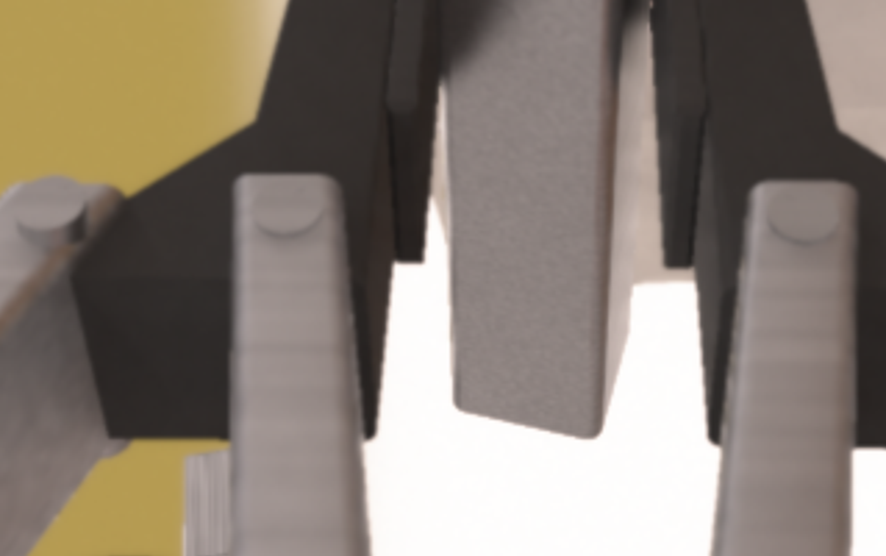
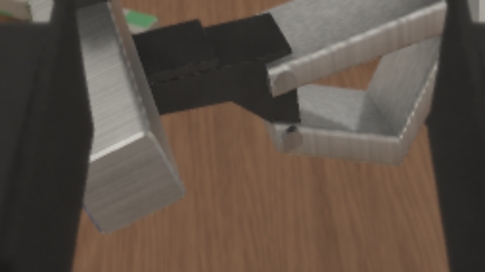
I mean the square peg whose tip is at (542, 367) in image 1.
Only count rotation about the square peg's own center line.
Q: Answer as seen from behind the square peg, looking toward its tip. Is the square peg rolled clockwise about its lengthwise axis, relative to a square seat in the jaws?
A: Yes
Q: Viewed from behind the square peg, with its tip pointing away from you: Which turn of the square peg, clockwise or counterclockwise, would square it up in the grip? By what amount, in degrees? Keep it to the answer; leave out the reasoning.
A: 14 degrees counterclockwise
